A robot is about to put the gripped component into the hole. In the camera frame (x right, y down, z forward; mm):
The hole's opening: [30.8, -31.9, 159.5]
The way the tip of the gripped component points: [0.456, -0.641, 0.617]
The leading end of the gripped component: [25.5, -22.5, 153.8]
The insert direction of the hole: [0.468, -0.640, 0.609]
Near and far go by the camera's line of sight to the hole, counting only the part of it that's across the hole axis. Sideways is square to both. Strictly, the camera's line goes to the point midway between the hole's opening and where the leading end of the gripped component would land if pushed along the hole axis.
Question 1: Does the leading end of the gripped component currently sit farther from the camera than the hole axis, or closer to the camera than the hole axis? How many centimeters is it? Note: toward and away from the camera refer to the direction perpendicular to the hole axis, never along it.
farther, 0.20 cm
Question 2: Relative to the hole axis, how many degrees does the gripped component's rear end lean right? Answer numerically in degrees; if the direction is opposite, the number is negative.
+1
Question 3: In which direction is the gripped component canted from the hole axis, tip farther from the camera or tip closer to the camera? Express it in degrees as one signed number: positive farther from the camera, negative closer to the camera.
+1
